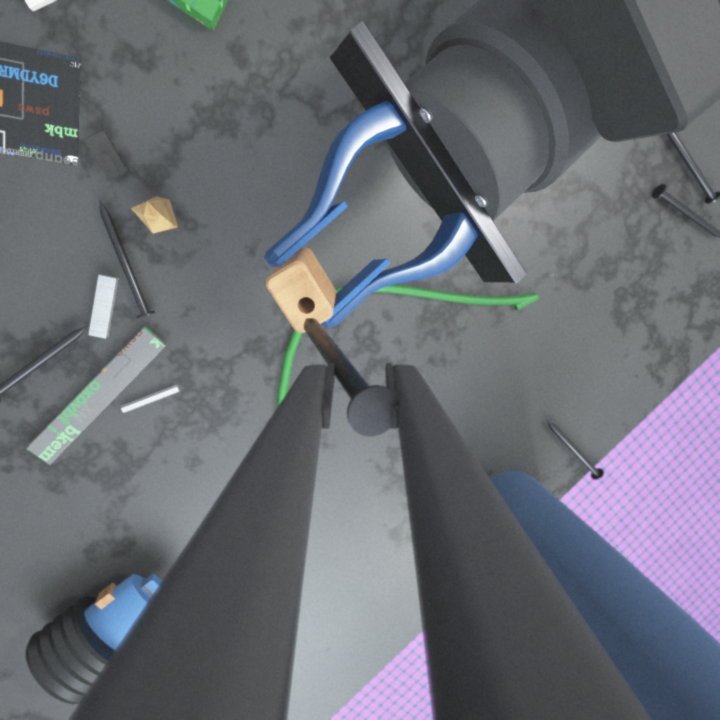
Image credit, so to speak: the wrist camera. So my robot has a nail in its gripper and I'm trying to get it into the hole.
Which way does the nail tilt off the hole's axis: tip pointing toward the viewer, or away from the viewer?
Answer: Away

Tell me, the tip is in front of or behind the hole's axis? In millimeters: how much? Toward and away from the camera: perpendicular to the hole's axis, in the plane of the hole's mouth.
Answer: Behind, 3.6 mm

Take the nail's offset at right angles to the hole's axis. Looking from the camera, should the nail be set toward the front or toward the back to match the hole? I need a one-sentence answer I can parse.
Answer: It should be set toward the front.

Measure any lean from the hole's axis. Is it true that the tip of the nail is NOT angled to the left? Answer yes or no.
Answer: no

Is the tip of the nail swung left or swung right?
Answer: It's swung left.

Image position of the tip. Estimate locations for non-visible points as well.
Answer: (306, 319)

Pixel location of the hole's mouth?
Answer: (306, 305)

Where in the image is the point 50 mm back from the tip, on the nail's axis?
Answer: (351, 380)

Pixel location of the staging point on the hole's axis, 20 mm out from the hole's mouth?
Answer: (299, 325)

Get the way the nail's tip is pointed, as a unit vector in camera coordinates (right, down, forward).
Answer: [-0.29, -0.34, 0.89]

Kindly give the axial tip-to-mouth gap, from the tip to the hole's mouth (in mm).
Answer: 1.9 mm

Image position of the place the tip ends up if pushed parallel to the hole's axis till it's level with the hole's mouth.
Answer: (307, 317)

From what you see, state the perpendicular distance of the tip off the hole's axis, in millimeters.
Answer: 3.9 mm
